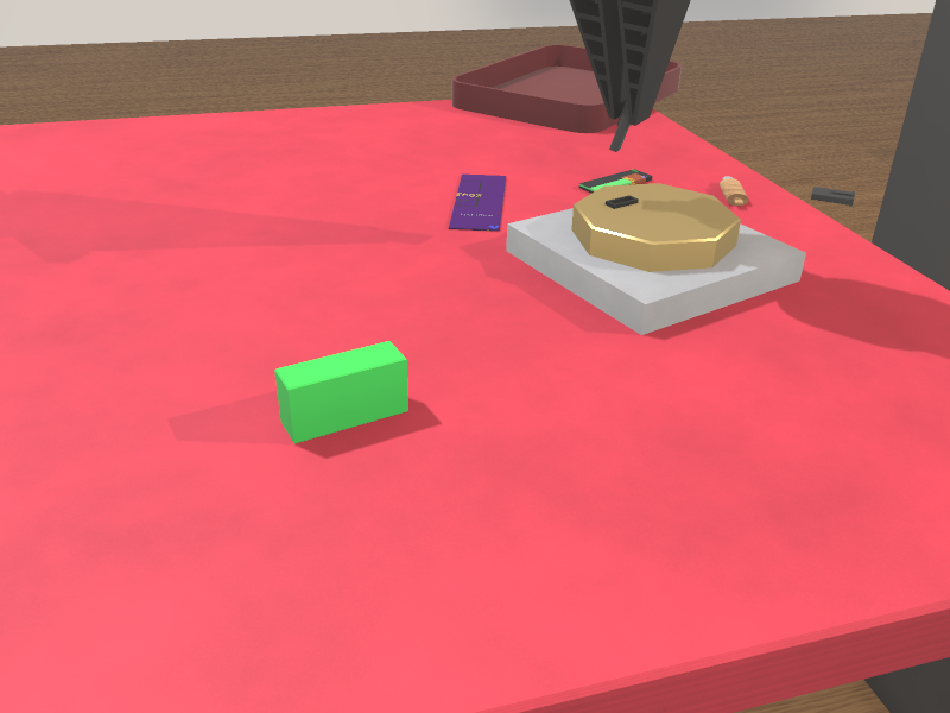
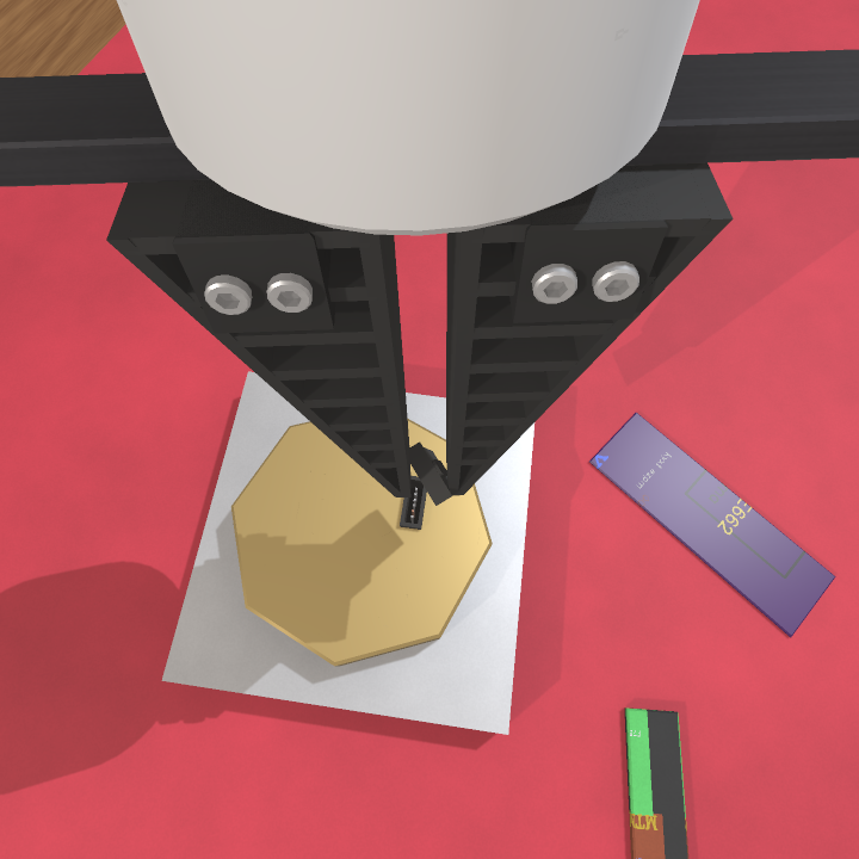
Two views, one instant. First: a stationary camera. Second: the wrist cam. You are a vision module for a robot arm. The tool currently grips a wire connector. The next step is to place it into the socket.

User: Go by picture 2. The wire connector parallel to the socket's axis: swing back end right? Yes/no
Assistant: Yes
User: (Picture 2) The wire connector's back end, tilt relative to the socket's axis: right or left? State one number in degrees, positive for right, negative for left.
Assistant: -8
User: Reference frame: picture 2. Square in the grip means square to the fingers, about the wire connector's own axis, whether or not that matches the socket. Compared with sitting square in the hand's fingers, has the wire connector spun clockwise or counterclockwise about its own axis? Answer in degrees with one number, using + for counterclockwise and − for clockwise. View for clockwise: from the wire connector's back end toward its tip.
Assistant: +29
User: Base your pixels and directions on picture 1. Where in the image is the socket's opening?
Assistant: (622, 200)
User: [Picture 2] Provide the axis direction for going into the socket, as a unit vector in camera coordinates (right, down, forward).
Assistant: [-0.01, 0.36, 0.93]
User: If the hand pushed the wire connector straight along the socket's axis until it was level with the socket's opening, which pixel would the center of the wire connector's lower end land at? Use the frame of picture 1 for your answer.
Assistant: (610, 196)
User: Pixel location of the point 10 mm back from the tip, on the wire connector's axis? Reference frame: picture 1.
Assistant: (621, 131)
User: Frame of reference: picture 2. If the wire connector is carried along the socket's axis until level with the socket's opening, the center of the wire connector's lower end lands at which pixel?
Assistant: (436, 498)
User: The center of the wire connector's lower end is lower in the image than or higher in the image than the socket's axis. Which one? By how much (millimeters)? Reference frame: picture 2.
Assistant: Higher, 1.2 mm
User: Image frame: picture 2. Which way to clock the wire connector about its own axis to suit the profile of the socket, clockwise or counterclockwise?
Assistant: Clockwise
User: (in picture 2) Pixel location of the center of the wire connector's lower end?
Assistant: (438, 475)
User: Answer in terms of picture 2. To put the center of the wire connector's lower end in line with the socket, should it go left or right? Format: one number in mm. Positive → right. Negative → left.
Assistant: -7.8
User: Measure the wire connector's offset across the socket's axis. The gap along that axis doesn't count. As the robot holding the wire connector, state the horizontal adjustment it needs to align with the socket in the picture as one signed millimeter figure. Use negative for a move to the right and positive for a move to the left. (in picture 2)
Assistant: +7.8 mm
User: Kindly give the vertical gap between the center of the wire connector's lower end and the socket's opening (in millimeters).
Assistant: 27.2 mm
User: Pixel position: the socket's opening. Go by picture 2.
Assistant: (414, 501)
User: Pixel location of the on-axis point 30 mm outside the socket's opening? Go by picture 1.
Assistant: (627, 147)
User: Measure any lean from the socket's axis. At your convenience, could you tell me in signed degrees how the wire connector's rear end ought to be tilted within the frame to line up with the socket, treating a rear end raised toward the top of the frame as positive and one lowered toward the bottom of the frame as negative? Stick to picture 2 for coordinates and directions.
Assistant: +16°
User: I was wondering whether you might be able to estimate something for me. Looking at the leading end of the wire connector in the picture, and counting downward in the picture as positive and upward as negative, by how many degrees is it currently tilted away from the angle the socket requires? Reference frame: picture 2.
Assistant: -16°
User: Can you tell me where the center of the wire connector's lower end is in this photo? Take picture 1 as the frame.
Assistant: (614, 149)
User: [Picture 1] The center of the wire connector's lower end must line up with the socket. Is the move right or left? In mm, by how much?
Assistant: Right, 6.8 mm
